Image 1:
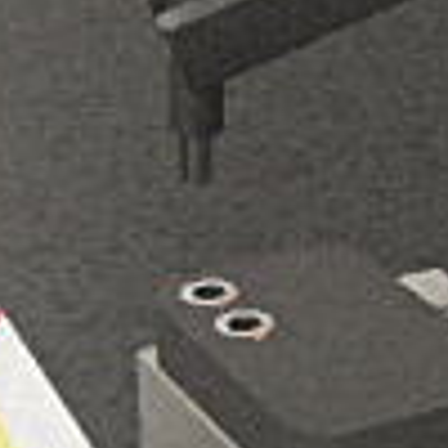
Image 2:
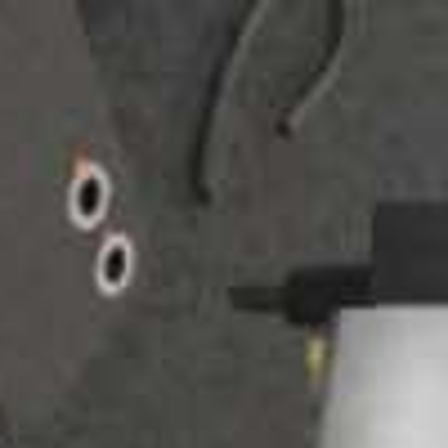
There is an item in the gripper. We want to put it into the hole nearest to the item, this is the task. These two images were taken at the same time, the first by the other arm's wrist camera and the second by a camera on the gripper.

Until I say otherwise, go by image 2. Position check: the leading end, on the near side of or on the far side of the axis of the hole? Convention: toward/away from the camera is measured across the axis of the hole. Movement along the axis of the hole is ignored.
far side
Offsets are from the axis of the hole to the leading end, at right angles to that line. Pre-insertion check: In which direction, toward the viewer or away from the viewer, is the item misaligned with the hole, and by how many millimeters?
Away from the viewer, 1.9 mm
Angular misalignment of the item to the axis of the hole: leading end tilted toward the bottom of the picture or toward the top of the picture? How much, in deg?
down, 8.3°
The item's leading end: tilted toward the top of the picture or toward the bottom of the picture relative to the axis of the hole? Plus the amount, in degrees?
down, 8.3°
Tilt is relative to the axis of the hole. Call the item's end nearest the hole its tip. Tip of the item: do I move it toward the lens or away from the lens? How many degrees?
Toward the lens, 5.3°
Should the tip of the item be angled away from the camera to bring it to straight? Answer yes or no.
no
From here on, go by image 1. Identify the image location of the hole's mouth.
(208, 292)
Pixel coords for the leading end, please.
(196, 181)
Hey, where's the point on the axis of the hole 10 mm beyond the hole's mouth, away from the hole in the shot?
(207, 240)
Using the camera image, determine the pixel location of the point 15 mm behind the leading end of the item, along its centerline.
(195, 105)
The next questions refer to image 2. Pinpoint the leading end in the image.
(234, 293)
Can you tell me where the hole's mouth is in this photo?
(115, 264)
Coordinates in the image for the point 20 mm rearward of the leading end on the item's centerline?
(354, 297)
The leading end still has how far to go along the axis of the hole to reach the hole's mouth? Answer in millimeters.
20.8 mm
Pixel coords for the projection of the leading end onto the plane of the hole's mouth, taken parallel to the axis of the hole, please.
(120, 269)
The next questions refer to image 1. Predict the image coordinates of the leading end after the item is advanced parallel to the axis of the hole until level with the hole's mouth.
(200, 289)
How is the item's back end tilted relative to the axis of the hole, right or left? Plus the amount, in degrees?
right, 1.2°
